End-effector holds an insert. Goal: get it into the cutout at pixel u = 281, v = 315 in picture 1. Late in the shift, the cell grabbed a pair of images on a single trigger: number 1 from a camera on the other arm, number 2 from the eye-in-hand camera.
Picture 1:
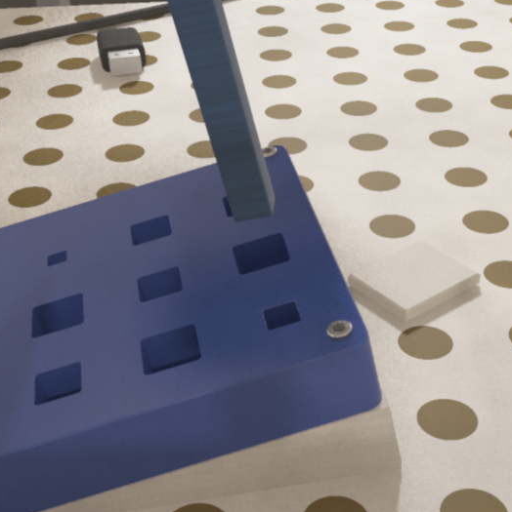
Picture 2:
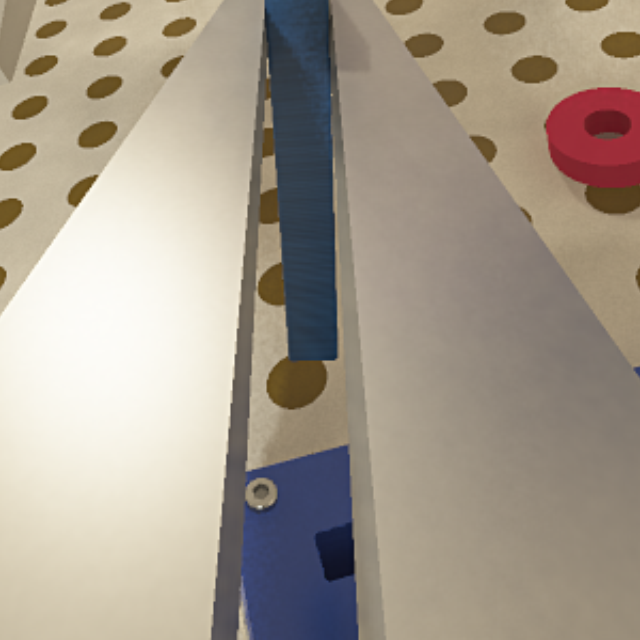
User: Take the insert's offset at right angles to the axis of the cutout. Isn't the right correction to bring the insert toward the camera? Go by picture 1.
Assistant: No

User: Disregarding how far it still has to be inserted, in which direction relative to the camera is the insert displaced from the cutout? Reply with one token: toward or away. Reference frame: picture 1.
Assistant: toward

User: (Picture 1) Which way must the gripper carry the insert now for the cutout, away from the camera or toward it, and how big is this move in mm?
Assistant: Away from the camera, 10.8 mm.

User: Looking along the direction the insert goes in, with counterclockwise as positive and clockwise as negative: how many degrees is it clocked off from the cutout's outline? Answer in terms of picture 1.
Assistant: -14°

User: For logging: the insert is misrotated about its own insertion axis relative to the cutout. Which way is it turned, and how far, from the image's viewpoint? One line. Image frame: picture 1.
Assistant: clockwise 14 degrees

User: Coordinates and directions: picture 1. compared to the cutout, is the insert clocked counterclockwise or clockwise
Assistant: clockwise

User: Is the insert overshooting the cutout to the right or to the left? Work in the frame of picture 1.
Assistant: right
